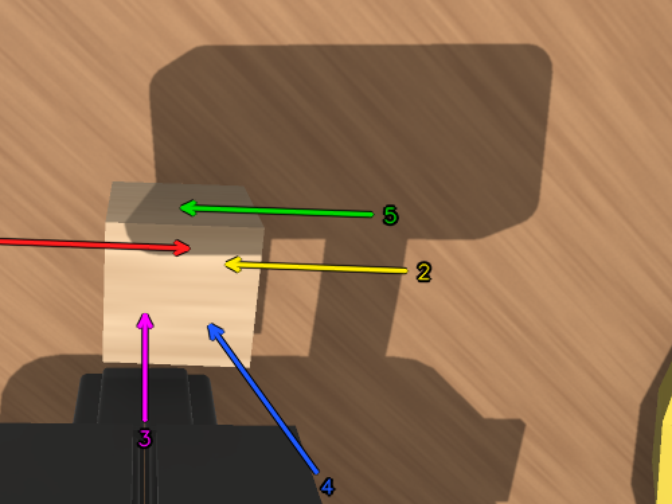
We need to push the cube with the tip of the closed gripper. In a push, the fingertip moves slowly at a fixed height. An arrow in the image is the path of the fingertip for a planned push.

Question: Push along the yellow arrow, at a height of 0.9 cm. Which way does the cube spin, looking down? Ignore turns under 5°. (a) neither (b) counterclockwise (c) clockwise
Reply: a
